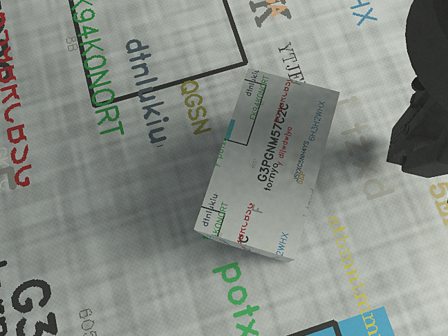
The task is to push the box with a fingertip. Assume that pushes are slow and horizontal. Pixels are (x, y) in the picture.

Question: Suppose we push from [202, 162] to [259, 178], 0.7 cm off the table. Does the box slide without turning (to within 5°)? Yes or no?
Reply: Yes
